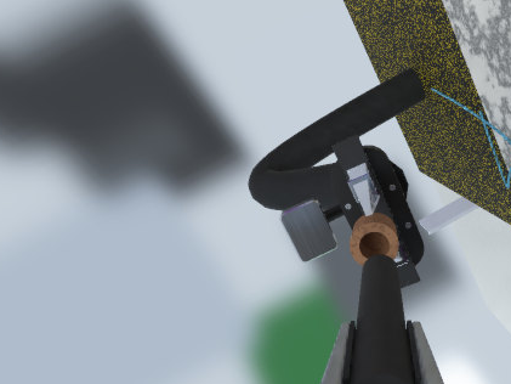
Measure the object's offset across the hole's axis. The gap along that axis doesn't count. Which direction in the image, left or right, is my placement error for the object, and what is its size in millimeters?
Right, 3.4 mm
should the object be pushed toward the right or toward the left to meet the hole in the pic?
toward the left
